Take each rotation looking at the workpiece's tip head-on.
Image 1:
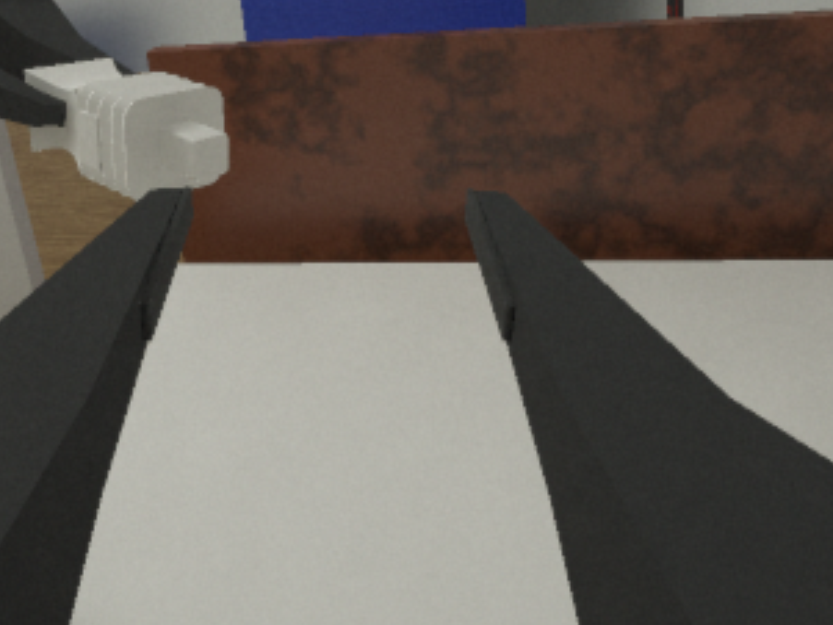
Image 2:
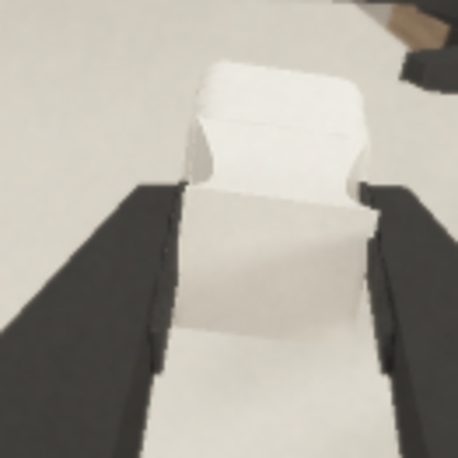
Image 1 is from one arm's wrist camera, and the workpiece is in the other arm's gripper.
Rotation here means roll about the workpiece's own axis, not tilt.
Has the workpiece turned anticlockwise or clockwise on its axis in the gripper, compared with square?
anticlockwise
